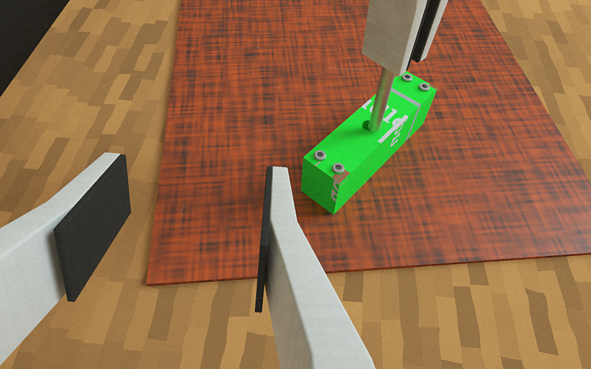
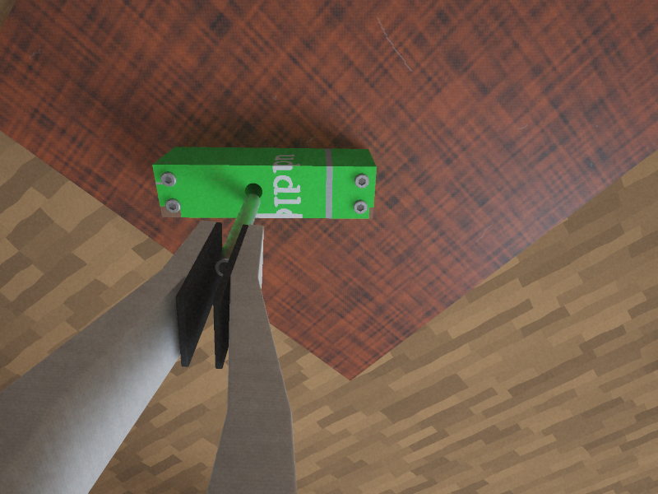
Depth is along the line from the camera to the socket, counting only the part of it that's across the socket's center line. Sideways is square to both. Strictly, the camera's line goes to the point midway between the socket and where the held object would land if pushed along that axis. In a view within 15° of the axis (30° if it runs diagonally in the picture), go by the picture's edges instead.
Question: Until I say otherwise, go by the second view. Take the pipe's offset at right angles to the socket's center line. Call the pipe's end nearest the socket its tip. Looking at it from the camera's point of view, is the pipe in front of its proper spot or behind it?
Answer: behind
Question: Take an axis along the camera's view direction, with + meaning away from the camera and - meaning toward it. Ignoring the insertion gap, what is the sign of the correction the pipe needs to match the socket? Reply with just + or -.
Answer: -
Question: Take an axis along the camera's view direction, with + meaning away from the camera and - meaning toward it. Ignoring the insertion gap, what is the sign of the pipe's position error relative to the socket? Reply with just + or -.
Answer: +
